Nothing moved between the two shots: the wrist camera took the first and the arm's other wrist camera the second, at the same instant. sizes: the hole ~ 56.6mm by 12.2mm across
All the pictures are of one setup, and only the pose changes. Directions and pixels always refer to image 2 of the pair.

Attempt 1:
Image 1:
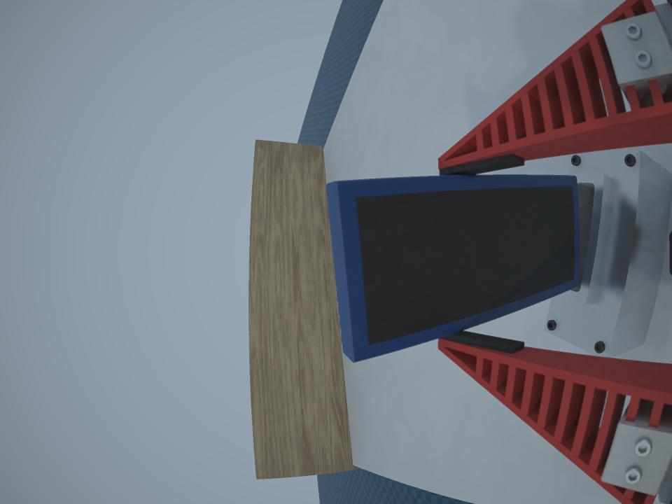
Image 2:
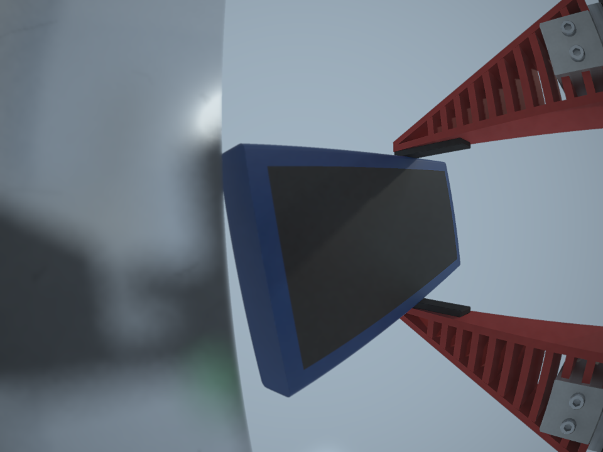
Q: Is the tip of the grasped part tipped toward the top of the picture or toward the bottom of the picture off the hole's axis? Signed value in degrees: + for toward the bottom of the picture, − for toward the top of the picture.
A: 10
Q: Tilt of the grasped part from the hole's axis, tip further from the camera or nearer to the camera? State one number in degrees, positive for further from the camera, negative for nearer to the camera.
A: 4
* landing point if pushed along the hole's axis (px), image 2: [198, 283]

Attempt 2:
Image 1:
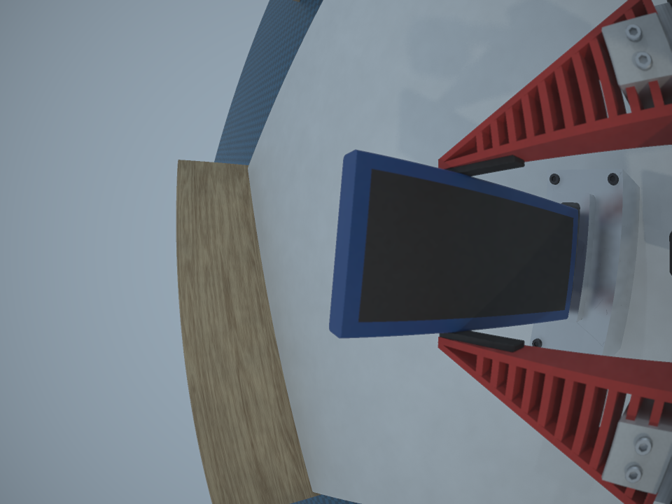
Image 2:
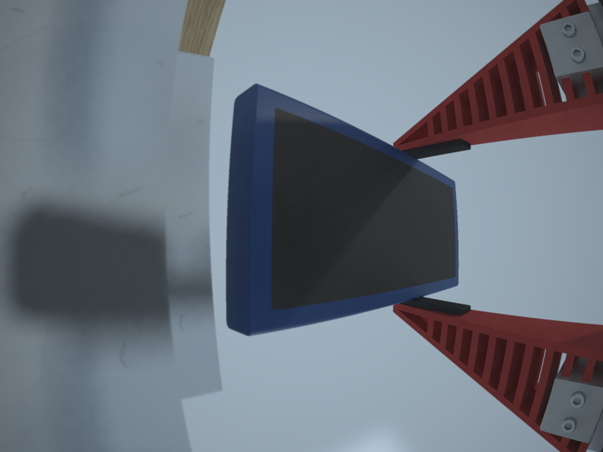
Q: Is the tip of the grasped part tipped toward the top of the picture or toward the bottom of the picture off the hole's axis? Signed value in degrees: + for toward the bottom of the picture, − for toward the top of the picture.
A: -4
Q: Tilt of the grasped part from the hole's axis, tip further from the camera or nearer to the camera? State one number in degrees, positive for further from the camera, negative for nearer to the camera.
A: -9
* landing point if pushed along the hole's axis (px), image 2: [198, 202]

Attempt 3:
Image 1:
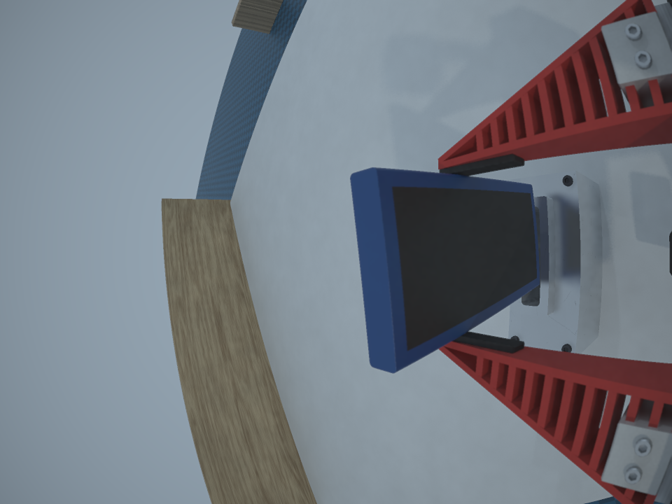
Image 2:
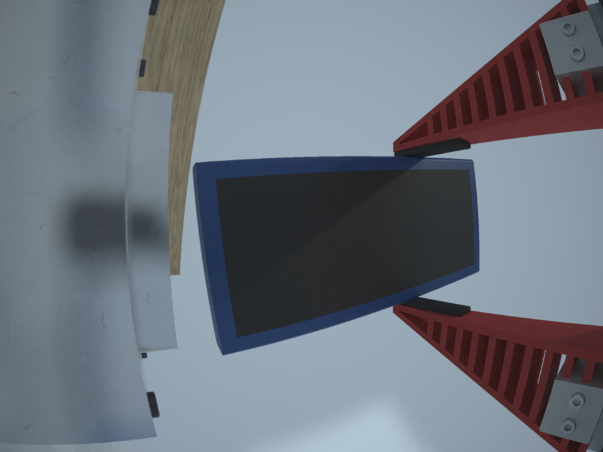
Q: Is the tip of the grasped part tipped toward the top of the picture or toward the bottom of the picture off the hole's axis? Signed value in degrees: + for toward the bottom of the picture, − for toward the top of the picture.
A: 5
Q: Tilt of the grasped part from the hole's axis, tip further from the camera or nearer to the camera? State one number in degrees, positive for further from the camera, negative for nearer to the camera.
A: 6
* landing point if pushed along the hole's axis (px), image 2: [166, 264]

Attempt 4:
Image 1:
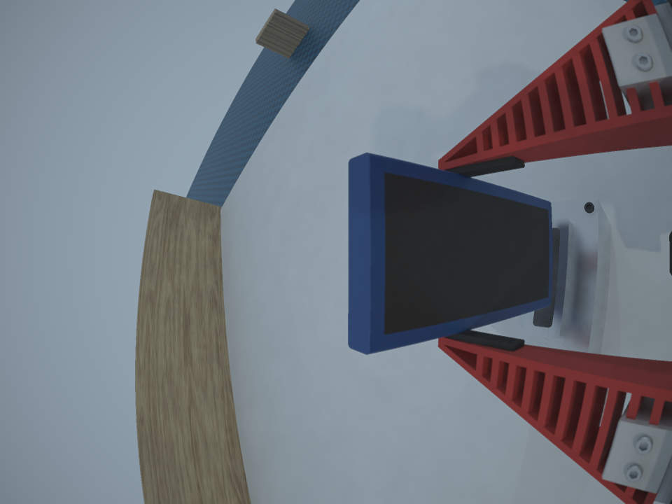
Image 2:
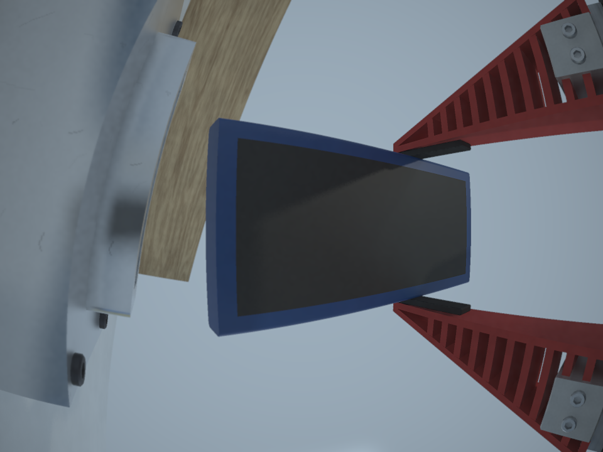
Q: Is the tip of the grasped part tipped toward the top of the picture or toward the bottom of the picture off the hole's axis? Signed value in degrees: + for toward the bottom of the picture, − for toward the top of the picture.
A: 10
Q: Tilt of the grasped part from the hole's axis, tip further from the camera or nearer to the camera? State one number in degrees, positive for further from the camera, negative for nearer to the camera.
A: -6
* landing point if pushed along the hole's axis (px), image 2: [146, 214]
